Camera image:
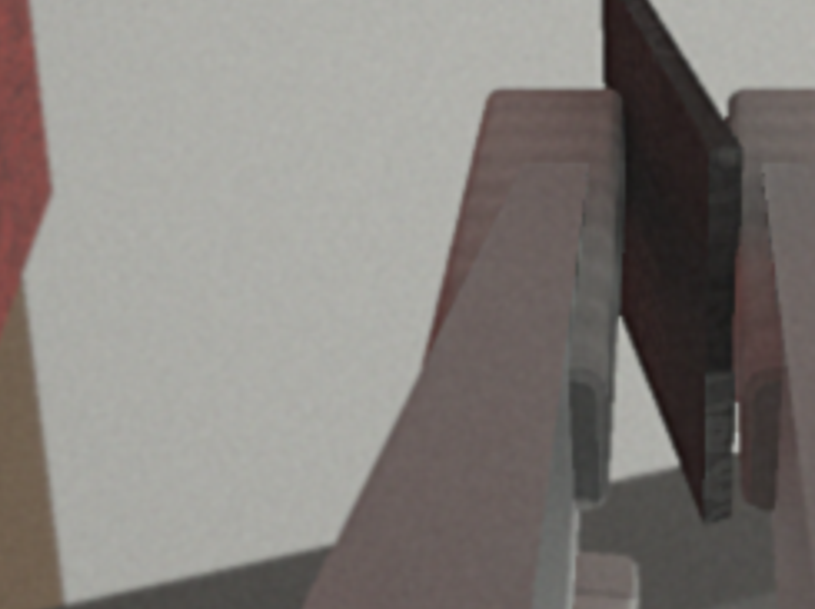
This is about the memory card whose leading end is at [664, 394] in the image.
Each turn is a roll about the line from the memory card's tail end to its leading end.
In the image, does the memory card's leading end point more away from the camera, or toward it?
Away
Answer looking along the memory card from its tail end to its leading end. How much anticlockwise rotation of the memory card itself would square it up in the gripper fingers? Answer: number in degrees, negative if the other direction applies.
-18.5
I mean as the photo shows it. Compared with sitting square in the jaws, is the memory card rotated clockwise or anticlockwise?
Anticlockwise
